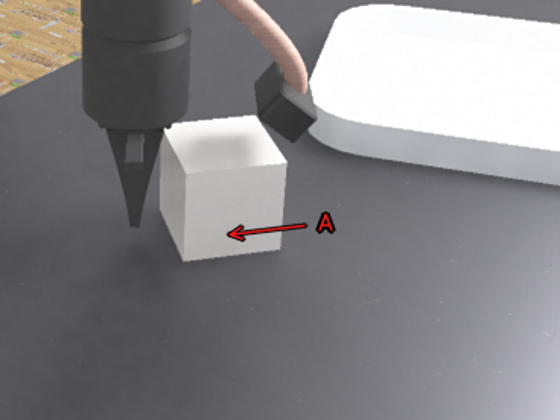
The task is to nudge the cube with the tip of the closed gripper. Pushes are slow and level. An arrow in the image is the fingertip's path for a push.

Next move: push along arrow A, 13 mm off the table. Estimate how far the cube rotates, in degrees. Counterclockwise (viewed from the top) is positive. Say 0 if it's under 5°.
-42
